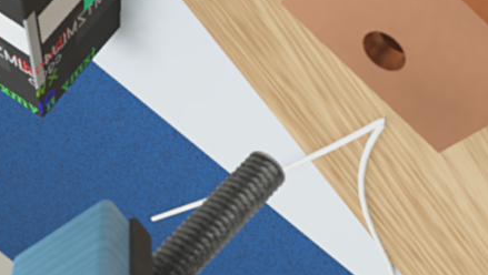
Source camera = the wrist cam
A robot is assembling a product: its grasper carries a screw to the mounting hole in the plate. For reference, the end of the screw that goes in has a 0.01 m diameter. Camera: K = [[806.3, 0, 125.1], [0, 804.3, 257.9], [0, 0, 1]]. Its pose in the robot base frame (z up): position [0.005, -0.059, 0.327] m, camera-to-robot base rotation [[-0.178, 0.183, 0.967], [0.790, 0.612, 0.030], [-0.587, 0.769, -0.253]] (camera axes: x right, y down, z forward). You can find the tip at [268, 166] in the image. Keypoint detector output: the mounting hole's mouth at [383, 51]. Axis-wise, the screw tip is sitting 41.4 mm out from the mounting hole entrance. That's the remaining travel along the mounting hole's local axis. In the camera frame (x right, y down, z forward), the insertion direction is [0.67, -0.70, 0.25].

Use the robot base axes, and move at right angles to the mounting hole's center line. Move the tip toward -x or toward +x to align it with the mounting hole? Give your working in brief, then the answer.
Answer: Move to the right ≈ 1.4 mm, along [-0.06, 0.99, 0.10]
Move further from the camera ≈ 0.9 mm, along [1.00, 0.06, 0.01]
x: 1.4 × -0.06 + 0.9 × 1.0 = 0.8 mm
Final answer: +x

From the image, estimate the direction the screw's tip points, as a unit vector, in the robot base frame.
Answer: [0.04, 0.12, -0.99]

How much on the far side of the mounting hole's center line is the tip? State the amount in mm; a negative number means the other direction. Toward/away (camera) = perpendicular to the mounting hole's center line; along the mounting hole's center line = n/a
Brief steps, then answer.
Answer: Tip at [268, 166], mounting hole at [383, 51]
Gap along the axis ≈ 41.4 mm
Pushed straight in, it lands at [380, 45]
Its miss has a component of 2.7 px nearer to the camera
Scale that way ≈ 2.83 px/mm
Offset = 2.7 / 2.83 = 1.0 mm
Final answer: -1.0

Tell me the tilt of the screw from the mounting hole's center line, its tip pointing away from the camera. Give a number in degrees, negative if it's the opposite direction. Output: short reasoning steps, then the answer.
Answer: If it were straight, the screw would be seen about 64° from end-on
It's seen about 61° from end-on
Its back end leans 64 - 61 = 3° nearer to the camera, so its tip points further from the camera
Final answer: 3

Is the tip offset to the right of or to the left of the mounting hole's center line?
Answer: Left

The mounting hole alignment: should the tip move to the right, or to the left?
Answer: Right

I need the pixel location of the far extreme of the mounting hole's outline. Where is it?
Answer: [373, 62]

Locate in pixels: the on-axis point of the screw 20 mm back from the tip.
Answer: [208, 229]

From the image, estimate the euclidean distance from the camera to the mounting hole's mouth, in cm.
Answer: 20.0 cm

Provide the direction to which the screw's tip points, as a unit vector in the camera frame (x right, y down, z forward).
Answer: [0.67, -0.68, 0.29]

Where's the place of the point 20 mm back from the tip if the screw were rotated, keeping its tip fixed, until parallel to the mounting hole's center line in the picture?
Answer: [209, 231]
